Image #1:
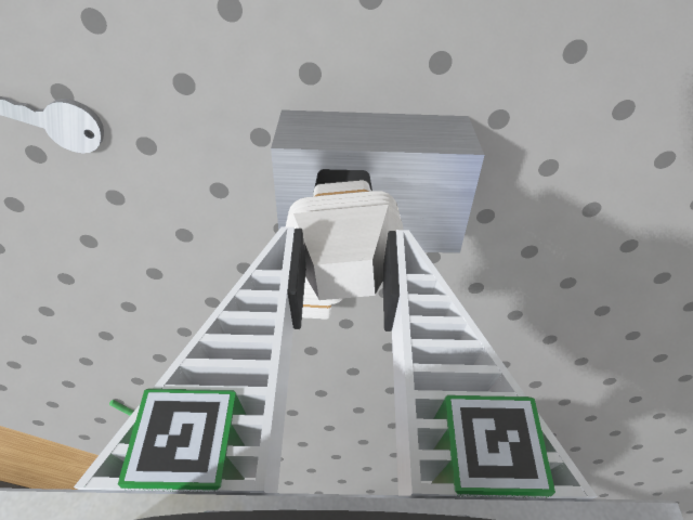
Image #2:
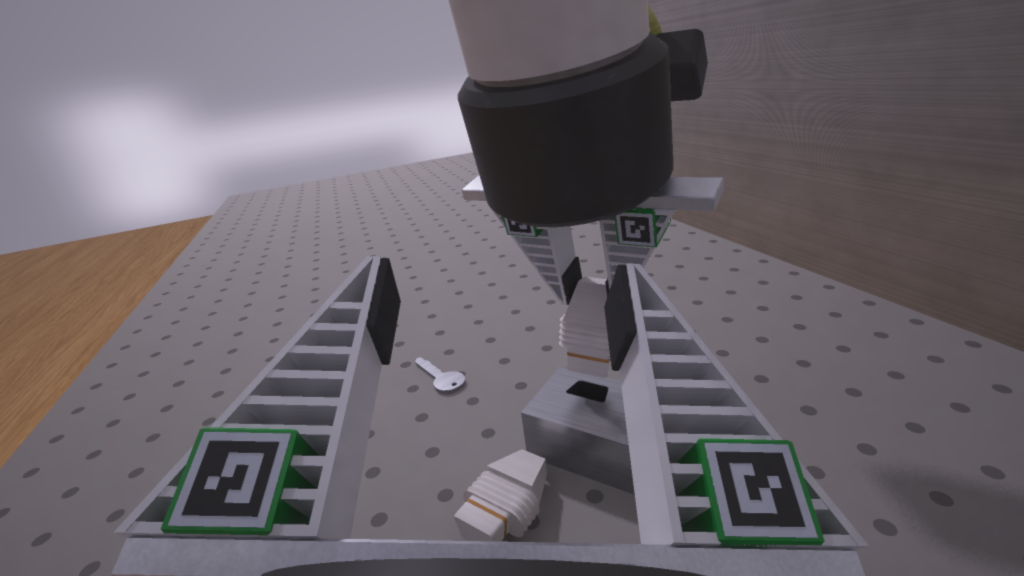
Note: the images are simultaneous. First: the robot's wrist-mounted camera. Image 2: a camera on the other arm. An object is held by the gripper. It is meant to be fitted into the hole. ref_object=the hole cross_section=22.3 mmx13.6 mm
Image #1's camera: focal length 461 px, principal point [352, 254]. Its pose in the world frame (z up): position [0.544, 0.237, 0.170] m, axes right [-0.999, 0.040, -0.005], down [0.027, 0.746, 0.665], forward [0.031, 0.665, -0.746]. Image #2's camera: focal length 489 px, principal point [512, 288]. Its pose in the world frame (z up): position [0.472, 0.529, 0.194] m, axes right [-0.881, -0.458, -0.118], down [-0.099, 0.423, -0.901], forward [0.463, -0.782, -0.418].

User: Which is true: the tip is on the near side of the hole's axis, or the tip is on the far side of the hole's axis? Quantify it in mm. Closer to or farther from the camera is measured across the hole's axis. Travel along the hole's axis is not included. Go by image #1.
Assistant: near side, 2.3 mm

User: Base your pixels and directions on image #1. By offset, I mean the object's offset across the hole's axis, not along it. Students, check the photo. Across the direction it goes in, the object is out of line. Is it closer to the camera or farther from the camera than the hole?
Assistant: Closer

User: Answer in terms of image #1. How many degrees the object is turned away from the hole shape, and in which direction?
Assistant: 7° counterclockwise

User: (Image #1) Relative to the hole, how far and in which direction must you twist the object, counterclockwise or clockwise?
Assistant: Twist it 7° clockwise.

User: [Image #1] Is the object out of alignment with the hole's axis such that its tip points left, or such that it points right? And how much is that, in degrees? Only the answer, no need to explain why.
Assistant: left, 1°

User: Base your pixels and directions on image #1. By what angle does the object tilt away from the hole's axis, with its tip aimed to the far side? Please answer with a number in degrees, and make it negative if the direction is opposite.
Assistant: +11

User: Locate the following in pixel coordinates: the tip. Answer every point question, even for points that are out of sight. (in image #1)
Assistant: [342, 200]

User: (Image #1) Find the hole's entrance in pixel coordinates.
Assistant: [343, 186]

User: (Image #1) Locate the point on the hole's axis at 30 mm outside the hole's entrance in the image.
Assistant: [341, 239]

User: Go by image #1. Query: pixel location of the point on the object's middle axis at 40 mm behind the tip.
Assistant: [344, 261]

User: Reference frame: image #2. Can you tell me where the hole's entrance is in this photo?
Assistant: [589, 390]

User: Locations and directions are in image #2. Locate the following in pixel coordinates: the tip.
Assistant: [589, 369]

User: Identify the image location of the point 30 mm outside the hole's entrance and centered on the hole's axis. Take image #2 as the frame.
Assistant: [585, 342]

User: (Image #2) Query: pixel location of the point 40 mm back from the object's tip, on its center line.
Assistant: [594, 297]

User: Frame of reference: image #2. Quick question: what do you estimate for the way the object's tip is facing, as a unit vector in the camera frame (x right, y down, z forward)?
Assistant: [-0.01, 0.96, 0.28]

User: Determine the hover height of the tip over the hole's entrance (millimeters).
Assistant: 12.0 mm

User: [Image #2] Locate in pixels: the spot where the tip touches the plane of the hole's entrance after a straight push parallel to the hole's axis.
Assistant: [590, 388]

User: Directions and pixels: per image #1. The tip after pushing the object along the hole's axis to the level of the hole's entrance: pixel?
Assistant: [343, 180]
